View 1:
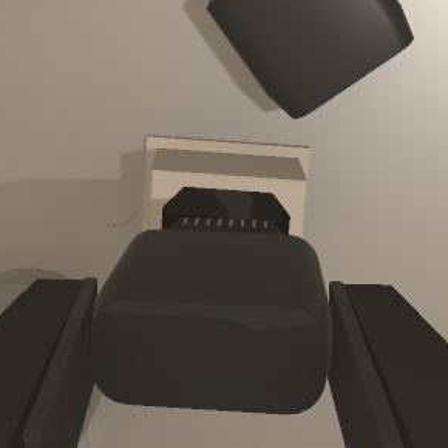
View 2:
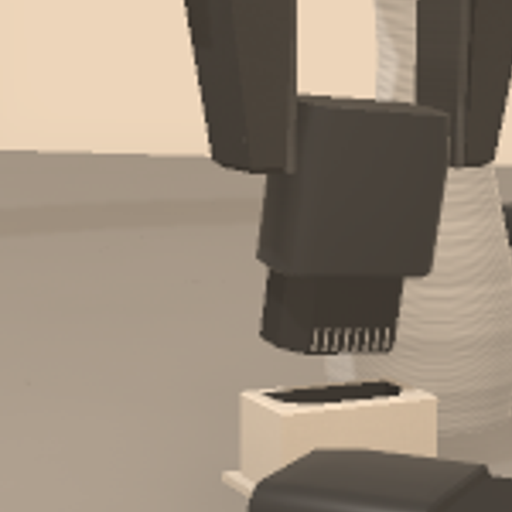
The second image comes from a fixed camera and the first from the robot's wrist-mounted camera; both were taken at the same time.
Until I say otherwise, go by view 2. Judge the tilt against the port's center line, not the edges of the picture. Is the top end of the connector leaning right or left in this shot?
Right.
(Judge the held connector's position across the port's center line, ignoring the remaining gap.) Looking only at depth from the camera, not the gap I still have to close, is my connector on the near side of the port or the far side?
It's on the far side.
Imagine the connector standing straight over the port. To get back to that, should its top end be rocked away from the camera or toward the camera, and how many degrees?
Away from the camera, 4 degrees.
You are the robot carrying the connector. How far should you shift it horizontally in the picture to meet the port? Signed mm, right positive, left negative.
+1.0 mm
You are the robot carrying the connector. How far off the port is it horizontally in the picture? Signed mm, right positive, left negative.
-1.0 mm
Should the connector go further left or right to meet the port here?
right
